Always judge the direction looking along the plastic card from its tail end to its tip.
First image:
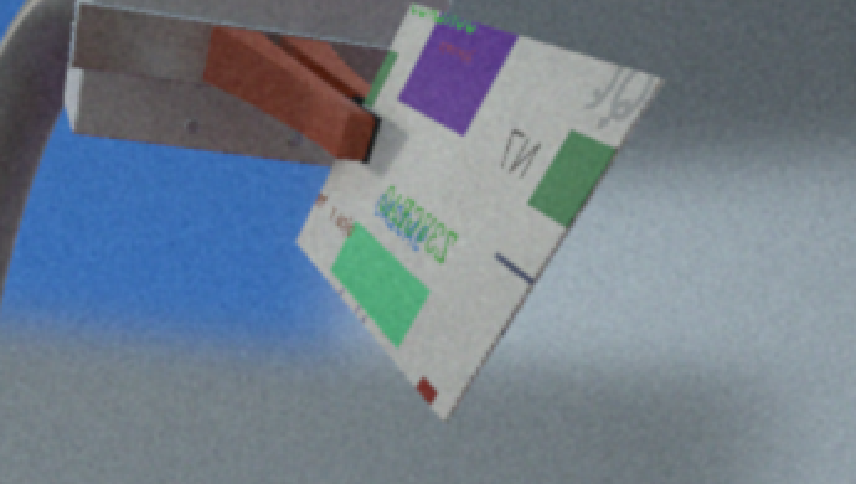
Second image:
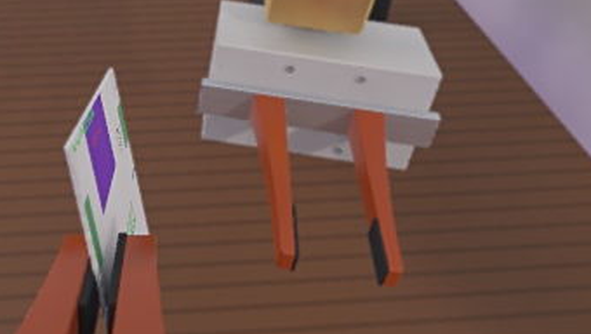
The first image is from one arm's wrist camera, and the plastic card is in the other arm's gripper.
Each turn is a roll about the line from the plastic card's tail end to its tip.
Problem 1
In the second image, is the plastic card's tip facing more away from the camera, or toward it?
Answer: away

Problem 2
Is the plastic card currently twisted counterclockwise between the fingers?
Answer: yes
